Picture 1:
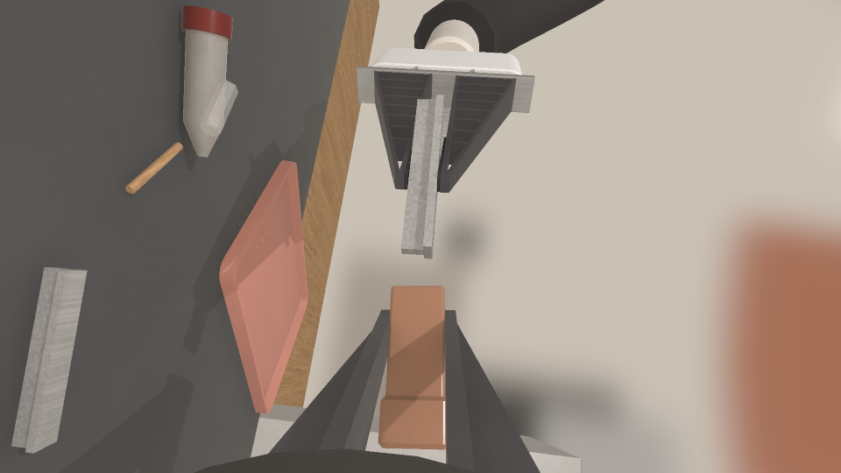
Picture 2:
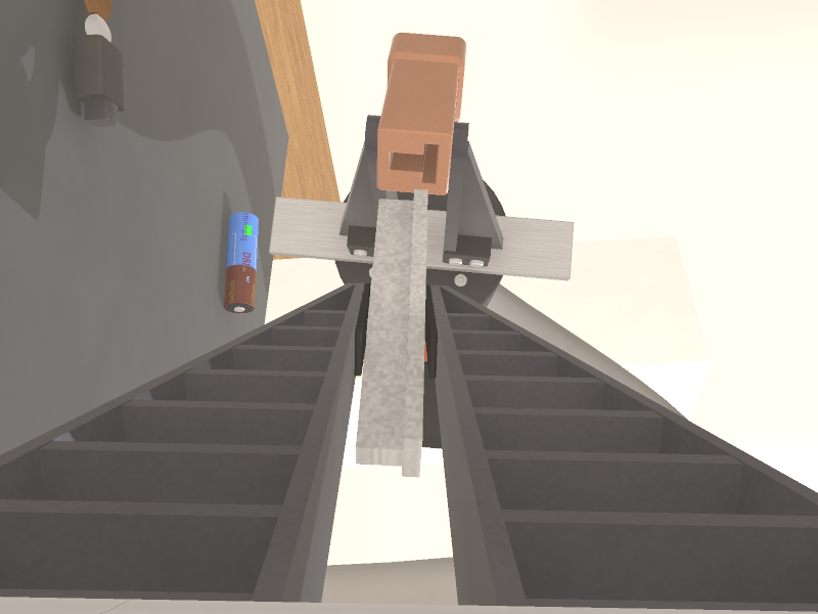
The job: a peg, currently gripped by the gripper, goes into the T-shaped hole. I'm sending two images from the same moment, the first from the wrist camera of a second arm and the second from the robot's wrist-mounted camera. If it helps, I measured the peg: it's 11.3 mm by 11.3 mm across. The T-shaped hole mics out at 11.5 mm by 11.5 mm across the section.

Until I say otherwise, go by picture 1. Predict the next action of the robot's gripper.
Swing the peg's back end 3.5° to the left, pivoting on its tip. Shift the peg 1.2 mm to the right and 2.3 mm further from the camera. Then push it straight in.

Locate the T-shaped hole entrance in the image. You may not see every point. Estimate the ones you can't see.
[418, 294]

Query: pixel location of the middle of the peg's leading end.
[416, 252]

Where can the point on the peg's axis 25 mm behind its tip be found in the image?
[422, 193]

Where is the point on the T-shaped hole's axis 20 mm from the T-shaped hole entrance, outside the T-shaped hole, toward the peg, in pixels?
[420, 243]

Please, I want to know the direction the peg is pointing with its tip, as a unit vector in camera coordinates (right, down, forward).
[-0.08, 0.90, -0.42]

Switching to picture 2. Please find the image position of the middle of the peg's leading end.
[402, 208]

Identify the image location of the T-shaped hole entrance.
[413, 163]

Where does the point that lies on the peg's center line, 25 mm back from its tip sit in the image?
[398, 279]

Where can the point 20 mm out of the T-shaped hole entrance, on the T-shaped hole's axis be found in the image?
[405, 212]

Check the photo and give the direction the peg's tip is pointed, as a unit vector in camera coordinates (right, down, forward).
[0.03, -0.70, 0.71]

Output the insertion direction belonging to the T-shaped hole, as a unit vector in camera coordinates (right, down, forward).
[0.09, -0.70, 0.71]

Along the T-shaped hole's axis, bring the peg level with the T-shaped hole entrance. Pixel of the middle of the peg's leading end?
[408, 171]

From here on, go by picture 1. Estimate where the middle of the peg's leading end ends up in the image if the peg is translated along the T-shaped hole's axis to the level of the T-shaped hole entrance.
[415, 291]
